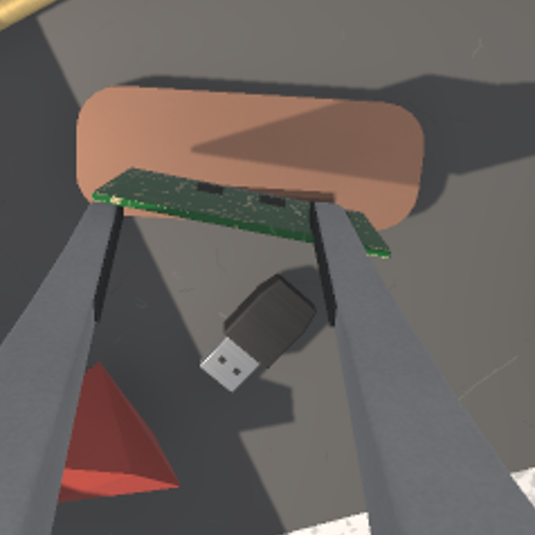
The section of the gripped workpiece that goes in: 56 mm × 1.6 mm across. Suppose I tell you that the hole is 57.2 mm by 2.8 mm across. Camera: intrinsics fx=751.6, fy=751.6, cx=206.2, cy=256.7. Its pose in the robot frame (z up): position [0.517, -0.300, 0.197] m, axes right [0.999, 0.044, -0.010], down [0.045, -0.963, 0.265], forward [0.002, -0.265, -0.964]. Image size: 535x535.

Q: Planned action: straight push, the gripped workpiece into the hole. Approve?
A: Not yet. Swing the gripped workpiece's back end 4 degrees right and 2 degrees toward the bottom of the picture, pivoting on its leading end. Roll it 7 degrees counterclockwise, as seen from its back end. Move the gripped workpiece 4.9 mm left and 2.0 mm toward the bottom of the picture. Then guide it straight in.

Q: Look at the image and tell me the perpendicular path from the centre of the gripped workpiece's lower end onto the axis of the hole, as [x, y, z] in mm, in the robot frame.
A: [-4.8, -2.2, 0.0]

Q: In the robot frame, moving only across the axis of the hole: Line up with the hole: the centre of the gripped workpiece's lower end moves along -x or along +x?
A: -x

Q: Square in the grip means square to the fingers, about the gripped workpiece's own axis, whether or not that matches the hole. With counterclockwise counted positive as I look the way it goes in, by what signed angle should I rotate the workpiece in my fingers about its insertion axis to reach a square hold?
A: 10°

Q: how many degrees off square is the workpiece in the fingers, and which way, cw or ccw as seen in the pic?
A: 10° cw

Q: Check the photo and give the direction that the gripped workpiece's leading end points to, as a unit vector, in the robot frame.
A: [0.07, -0.04, -1.00]

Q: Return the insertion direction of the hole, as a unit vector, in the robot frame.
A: [0.00, 0.00, -1.00]

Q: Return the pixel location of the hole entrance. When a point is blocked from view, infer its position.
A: (224, 191)

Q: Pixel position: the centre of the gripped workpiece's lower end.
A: (245, 192)

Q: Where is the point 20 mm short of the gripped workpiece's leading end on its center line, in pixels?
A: (243, 206)

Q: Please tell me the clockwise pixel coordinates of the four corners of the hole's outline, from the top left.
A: (112, 178), (336, 192), (335, 203), (112, 189)

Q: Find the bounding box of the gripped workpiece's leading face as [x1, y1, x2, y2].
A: [133, 167, 359, 218]

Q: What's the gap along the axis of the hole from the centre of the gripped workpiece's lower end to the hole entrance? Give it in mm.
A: Unclear when looking along the axis: about 10 to 31 mm. A side view would settle it.

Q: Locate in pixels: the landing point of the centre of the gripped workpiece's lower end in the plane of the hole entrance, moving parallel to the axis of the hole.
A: (243, 183)

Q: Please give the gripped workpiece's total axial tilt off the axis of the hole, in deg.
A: 4

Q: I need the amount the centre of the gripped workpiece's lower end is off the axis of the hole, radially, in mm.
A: 5.3
